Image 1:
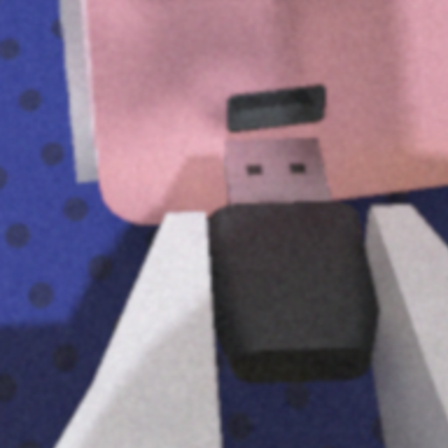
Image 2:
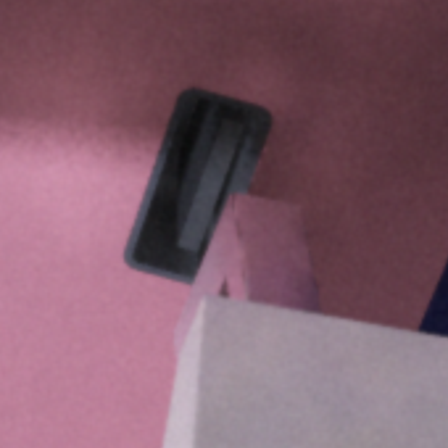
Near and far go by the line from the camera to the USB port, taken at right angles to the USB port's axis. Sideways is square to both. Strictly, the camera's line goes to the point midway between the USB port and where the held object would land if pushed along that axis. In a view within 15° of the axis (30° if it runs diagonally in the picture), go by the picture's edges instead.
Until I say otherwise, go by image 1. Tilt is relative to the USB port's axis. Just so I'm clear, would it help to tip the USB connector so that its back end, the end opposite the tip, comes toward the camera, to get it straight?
Yes
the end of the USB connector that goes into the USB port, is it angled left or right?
right
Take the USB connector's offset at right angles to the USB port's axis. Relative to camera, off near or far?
Far
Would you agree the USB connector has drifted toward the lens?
No
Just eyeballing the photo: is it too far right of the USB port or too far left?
It's too far left.
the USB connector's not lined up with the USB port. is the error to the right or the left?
to the left
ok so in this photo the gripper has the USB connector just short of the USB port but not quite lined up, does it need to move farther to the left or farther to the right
farther to the right
